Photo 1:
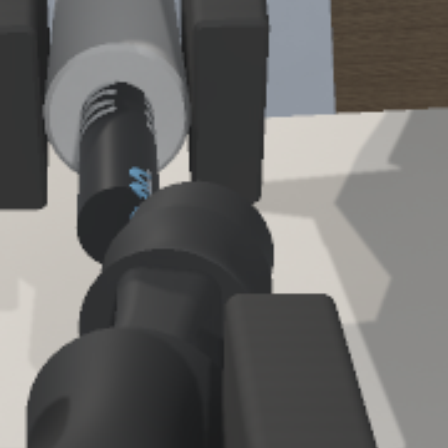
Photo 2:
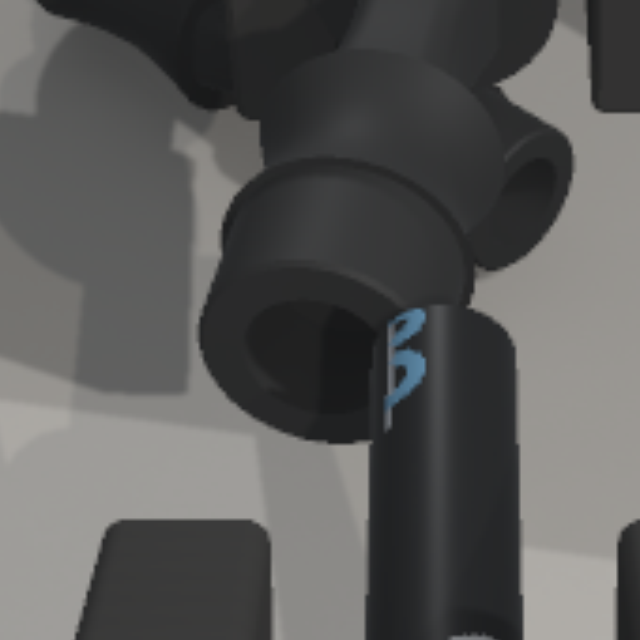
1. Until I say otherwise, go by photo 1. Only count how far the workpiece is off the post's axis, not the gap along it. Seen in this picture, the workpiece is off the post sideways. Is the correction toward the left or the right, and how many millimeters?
Toward the left, 6.7 mm

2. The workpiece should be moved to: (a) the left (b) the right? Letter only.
a

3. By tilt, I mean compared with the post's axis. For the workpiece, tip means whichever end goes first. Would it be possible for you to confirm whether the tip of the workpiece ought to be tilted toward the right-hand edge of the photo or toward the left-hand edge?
It ought to be tilted toward the left-hand edge.

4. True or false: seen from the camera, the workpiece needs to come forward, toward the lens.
True

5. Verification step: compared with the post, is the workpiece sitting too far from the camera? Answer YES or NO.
YES

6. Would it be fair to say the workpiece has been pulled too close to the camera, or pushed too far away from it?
pushed
